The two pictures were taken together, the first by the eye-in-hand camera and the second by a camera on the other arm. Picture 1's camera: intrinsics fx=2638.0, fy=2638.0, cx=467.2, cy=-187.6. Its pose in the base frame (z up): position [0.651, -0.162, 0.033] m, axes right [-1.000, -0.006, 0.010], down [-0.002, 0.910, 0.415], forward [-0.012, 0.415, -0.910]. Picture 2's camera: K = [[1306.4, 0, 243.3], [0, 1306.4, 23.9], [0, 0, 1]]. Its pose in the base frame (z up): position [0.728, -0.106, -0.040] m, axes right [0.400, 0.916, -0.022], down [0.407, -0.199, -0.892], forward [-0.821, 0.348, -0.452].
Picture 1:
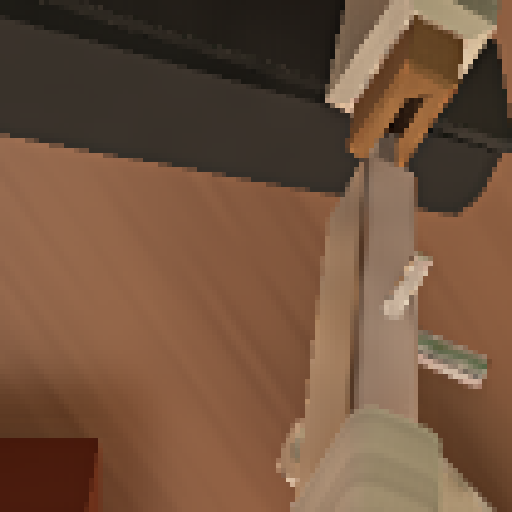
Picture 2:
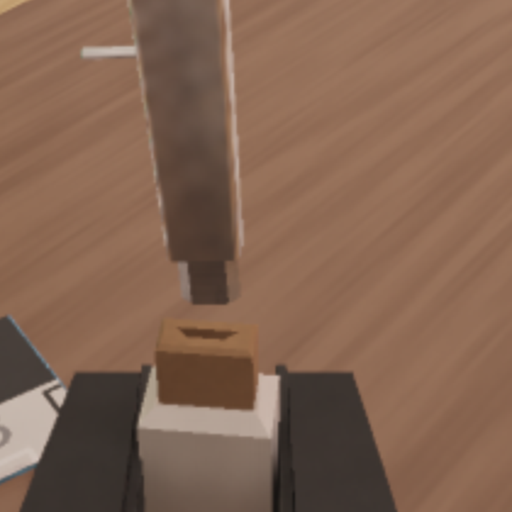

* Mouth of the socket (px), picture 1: (401, 121)
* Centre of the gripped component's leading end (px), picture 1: (373, 157)
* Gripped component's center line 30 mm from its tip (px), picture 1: (357, 452)
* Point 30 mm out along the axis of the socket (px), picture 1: (357, 414)
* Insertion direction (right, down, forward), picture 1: [0.05, -0.39, 0.92]
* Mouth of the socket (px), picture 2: (206, 333)
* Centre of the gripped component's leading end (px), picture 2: (210, 301)
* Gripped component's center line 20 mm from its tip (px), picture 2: (187, 73)
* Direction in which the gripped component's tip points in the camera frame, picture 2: [0.07, 0.88, 0.47]
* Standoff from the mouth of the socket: 5 mm
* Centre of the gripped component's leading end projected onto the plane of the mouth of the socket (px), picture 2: (212, 345)
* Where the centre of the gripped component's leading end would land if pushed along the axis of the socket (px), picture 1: (380, 119)
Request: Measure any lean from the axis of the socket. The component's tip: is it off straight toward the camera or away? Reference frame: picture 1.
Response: Away, by 2.2°.
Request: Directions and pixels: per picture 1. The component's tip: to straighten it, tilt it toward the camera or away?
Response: Toward, by 2.2°.
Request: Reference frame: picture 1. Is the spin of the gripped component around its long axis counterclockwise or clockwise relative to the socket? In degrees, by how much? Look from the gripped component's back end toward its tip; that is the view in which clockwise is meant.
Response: Counterclockwise, 3.3 degrees
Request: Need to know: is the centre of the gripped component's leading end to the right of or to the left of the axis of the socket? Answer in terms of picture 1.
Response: Left
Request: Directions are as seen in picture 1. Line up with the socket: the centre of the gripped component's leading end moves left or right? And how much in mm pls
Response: Right, 1 mm
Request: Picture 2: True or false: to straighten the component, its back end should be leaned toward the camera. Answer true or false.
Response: true
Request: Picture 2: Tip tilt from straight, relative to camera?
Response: 2.6° toward the camera.
